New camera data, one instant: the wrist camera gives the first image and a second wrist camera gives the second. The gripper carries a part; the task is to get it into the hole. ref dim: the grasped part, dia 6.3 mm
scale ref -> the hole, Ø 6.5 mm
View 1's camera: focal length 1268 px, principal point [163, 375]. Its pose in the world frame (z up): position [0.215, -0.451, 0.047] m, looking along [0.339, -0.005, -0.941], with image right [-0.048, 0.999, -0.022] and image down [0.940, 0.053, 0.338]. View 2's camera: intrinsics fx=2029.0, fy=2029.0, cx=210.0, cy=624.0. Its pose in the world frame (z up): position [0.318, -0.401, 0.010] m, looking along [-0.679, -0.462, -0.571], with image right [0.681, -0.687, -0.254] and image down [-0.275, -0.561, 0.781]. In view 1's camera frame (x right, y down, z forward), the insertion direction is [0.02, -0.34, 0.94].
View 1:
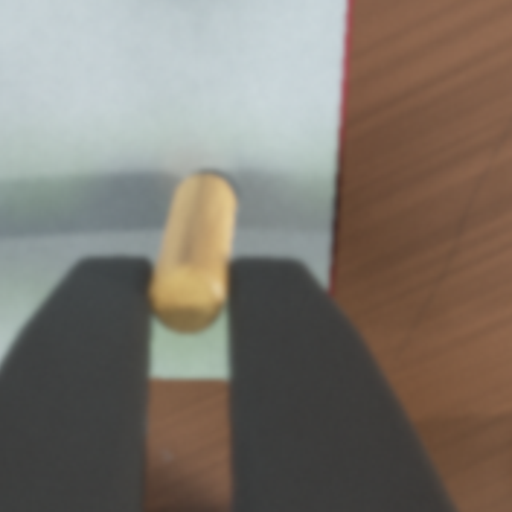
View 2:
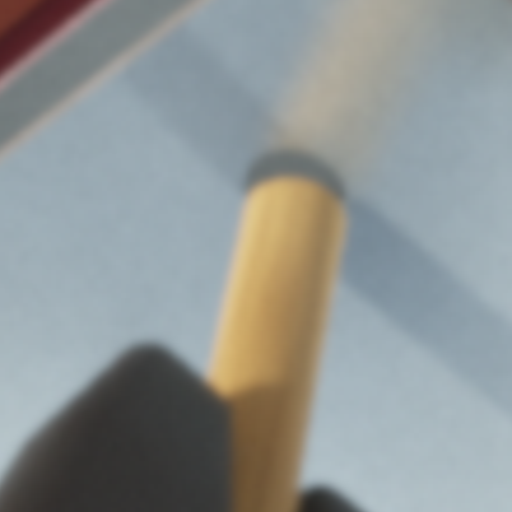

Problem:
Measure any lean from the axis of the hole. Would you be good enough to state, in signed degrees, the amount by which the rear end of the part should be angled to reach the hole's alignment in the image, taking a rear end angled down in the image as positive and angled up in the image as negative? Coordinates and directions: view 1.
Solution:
-5°
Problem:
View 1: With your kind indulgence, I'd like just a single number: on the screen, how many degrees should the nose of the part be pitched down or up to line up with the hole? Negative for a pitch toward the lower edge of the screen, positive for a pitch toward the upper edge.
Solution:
-5°
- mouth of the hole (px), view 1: [209, 198]
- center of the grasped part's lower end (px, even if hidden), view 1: [204, 202]
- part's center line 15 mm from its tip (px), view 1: [195, 248]
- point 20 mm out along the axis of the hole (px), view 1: [212, 244]
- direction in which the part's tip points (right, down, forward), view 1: [0.08, -0.42, 0.91]
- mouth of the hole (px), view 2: [295, 191]
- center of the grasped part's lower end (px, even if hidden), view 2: [296, 212]
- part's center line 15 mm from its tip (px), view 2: [262, 384]
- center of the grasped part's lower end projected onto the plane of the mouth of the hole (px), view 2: [301, 197]
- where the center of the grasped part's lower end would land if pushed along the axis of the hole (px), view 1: [204, 199]
